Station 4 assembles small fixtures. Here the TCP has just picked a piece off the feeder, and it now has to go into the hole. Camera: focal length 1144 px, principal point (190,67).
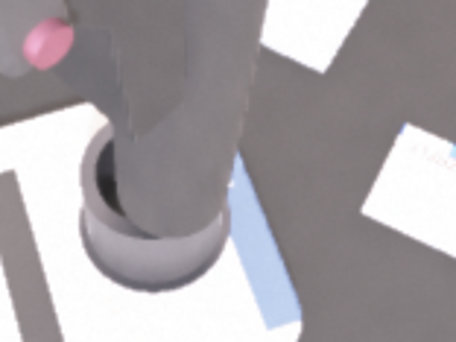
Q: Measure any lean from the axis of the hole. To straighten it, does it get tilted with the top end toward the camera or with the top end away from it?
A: Top away
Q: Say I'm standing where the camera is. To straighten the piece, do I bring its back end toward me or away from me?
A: Away
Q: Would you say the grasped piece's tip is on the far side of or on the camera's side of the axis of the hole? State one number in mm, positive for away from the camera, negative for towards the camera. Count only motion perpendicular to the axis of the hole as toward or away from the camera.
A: -4
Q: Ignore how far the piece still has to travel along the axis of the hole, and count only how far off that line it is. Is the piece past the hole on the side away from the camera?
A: No
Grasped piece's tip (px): (172,183)
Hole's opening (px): (151,171)
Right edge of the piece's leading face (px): (228,181)
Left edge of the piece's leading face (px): (116,185)
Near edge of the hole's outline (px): (153,223)
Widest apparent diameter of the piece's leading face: 112 px
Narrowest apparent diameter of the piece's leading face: 106 px
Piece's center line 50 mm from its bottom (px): (179,83)
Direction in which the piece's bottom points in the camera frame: [-0.04, 0.40, 0.91]
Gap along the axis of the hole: 3 mm
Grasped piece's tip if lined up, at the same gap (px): (151,164)
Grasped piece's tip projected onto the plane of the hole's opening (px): (172,190)
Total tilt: 8 degrees
